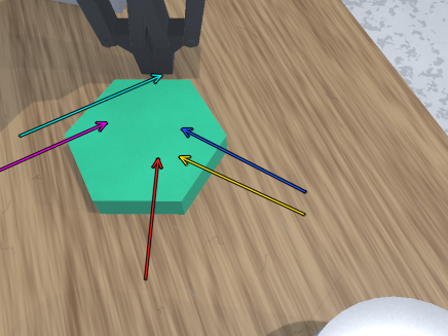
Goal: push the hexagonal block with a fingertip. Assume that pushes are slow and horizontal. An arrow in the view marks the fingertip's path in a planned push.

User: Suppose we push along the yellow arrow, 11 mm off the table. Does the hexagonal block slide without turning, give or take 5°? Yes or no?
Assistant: Yes
